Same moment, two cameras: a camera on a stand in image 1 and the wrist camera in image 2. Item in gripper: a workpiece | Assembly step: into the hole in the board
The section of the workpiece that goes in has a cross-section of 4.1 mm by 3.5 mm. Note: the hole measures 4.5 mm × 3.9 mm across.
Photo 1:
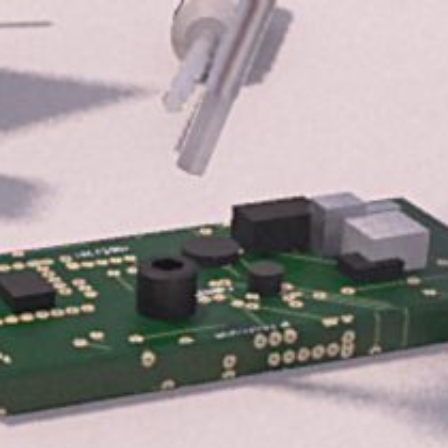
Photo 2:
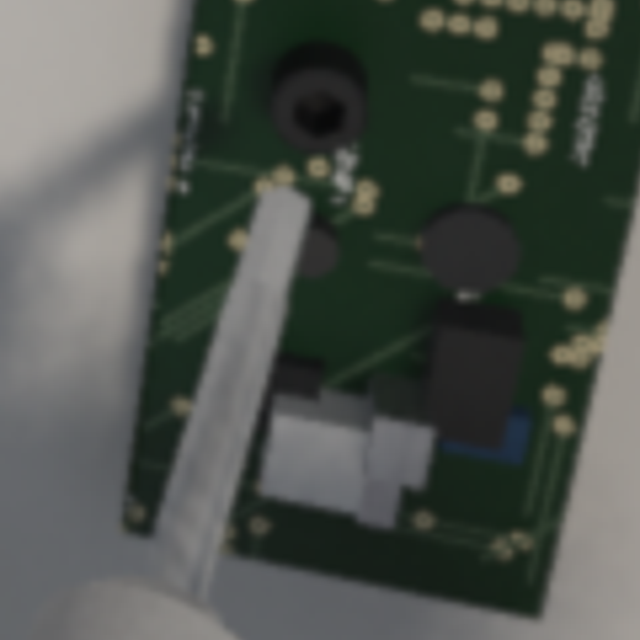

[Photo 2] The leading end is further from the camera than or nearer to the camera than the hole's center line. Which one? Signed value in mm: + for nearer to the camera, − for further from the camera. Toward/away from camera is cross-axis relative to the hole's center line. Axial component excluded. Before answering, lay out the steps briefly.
Photo 2: leading end at (286, 203), hole at (319, 114)
Photo 1: leading end at (189, 169), hole at (167, 264)
Let g be the gap along the axis, d the offset away from photo 2's camera, and s the offset to the right in photo 2
s ≈ -2.2 mm
In photo 2 it looks 6.7 mm out along the axis: 0.44 g + 0.9 d + 0.01 s = 6.7
In photo 1 it looks 11.3 mm out along the axis: 0.93 g + 0.19 d + 0.32 s = 11.3
Solving: g = 12.6 mm, d = 1.3 mm
Final answer: -1.3
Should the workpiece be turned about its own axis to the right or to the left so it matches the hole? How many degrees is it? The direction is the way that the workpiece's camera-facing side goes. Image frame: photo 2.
Right, 3°
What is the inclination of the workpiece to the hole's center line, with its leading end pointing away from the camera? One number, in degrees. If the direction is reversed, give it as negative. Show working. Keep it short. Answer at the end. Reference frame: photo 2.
Leading end at (286, 203)
30 mm back along its center line: (190, 525)
If it were straight, that would be at (277, 438)
The difference has a component of 112.3 px further from the camera
At about 13.38 px/mm, that's 112.3 / 13.38 = 8.4 mm
Its back end leans asin(8.4 / 30) = 16° that way, so its leading end points nearer to the camera
Final answer: -16
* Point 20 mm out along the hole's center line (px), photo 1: (173, 105)
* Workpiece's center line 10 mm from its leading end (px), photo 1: (221, 91)
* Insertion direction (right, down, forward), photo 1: [0.01, 0.87, 0.50]
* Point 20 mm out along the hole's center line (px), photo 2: (317, 240)
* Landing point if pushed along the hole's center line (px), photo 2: (289, 126)
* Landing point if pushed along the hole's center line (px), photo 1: (185, 269)
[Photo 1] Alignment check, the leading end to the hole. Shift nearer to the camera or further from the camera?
Further
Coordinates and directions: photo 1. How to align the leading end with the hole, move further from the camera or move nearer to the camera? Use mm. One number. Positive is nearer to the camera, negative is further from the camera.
-1.3
